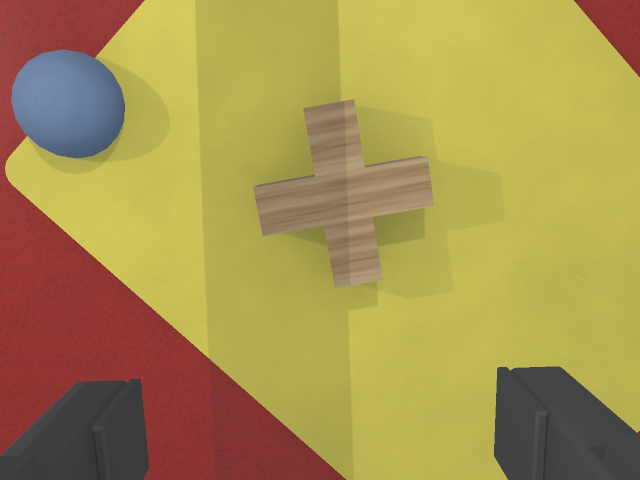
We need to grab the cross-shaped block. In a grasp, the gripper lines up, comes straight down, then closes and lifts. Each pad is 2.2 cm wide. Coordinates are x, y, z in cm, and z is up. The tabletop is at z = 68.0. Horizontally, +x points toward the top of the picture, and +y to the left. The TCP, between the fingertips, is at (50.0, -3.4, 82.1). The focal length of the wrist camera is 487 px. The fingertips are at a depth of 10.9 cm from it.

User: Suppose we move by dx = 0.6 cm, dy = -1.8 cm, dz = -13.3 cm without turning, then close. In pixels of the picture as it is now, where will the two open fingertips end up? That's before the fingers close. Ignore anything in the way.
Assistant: (273, 263) and (431, 258)

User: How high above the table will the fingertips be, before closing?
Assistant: 0.8 cm

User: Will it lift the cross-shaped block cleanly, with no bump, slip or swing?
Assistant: Yes
